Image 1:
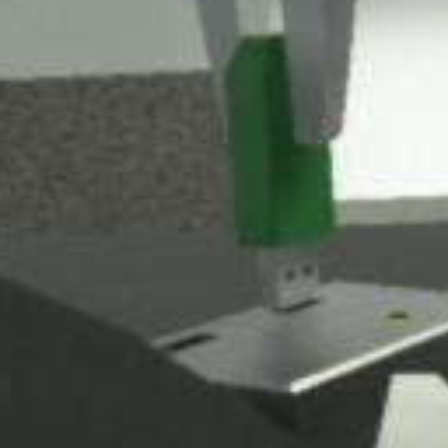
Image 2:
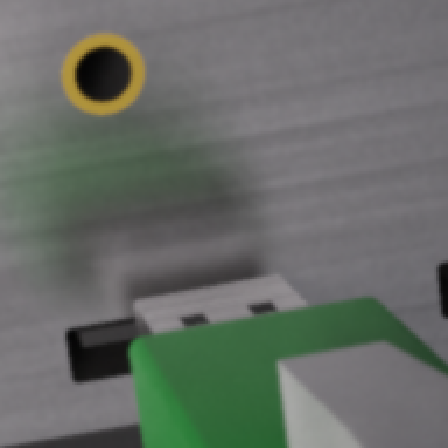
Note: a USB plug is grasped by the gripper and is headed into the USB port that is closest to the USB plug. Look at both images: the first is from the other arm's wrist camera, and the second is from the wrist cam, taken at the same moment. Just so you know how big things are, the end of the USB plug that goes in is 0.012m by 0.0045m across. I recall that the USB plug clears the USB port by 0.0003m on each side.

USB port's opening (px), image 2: (143, 343)
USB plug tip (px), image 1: (291, 302)
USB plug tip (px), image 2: (209, 311)
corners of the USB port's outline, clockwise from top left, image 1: (267, 311), (308, 298), (328, 300), (288, 314)
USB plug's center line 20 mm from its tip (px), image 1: (284, 195)
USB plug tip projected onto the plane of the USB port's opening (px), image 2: (202, 301)
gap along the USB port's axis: 2.1 mm

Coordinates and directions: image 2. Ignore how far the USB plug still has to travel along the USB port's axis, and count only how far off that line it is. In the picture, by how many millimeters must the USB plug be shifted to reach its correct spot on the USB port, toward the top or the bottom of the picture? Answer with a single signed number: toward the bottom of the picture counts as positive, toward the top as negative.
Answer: +3.7 mm
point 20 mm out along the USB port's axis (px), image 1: (290, 201)

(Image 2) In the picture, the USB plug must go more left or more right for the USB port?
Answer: More left

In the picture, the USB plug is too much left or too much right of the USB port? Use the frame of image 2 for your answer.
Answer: Too much right
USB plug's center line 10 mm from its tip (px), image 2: (250, 365)
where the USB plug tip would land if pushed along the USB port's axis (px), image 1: (292, 313)
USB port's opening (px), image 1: (298, 305)
